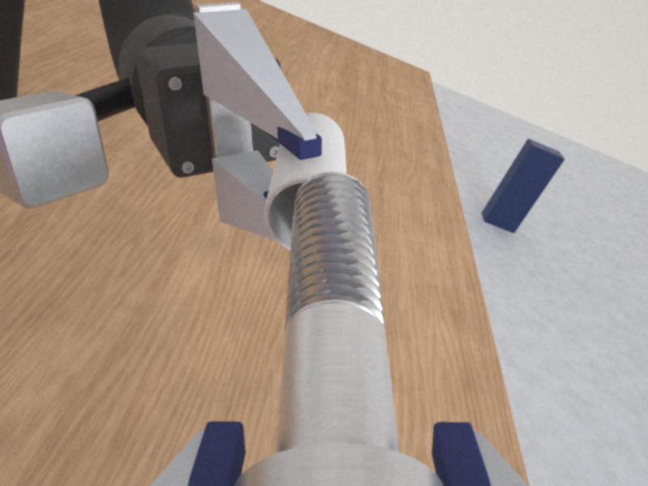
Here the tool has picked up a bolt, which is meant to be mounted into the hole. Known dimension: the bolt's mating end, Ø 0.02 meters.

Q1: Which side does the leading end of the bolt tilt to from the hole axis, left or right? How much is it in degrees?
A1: Left, 1 degree
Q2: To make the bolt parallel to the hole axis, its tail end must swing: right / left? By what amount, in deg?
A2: Left, 1 degree
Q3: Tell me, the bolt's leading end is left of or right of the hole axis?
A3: Right
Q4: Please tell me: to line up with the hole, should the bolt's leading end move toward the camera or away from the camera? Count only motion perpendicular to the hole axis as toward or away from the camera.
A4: Away
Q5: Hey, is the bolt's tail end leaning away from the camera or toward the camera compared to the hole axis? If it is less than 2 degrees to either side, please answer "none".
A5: Away
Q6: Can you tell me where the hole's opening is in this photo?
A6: (306, 218)
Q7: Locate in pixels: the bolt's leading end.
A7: (332, 202)
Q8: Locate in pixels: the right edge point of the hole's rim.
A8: (344, 219)
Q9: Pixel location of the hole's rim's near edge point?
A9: (307, 183)
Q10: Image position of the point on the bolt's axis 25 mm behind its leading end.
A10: (333, 264)
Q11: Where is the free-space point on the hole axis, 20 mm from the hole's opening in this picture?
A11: (303, 256)
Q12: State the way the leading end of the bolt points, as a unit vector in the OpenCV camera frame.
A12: [0.00, -0.62, 0.79]
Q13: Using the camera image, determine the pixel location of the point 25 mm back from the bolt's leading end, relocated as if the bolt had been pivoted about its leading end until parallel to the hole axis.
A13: (332, 251)
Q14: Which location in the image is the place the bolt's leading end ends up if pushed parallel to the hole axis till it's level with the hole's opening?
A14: (332, 197)
